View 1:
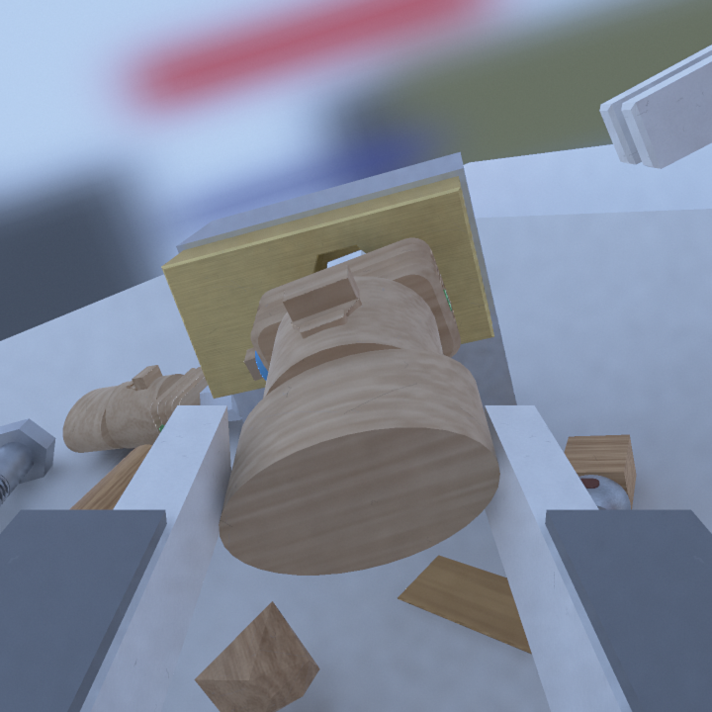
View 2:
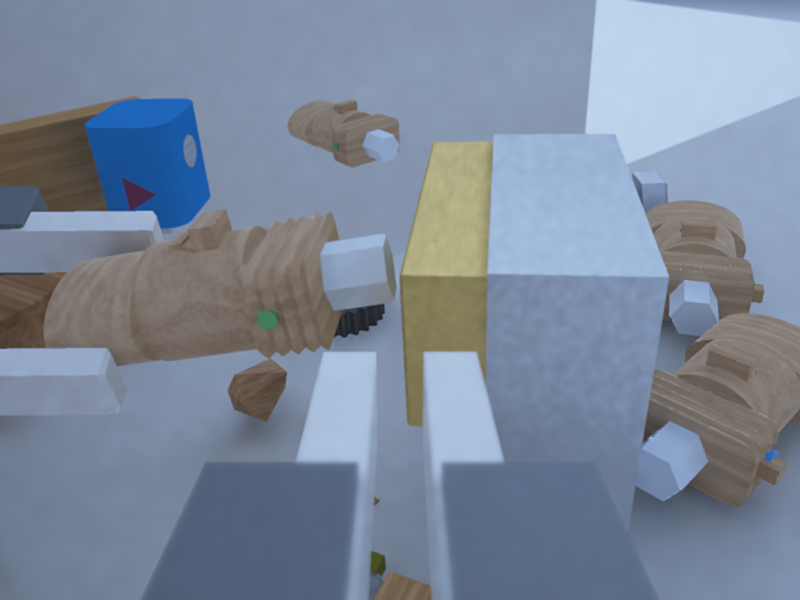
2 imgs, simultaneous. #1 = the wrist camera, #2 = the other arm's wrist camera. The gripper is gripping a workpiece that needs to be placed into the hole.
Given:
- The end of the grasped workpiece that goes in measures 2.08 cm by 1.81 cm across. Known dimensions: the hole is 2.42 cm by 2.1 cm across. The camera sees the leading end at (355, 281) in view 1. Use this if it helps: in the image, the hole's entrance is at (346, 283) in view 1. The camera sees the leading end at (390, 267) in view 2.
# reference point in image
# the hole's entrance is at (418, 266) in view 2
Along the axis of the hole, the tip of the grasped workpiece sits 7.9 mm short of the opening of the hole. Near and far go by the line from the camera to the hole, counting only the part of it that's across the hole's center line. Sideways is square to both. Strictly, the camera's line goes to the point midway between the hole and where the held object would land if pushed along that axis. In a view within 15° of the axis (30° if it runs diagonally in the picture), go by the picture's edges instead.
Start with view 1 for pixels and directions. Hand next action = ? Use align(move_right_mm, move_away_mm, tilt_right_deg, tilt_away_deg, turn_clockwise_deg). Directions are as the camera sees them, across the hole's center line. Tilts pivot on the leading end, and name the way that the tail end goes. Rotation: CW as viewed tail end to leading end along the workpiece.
align(-2.4, 4.3, -9, -4, 5)
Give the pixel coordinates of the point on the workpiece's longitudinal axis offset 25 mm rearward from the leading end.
(355, 319)
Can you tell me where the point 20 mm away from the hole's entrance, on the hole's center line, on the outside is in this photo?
(337, 303)
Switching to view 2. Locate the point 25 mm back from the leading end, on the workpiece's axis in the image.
(309, 279)
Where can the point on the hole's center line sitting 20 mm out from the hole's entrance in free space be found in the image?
(353, 265)
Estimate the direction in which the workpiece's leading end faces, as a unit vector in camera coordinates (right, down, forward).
[0.98, -0.14, -0.14]
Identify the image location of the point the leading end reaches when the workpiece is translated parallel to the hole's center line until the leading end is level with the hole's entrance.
(416, 267)
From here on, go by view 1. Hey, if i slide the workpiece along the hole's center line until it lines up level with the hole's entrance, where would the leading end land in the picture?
(358, 273)
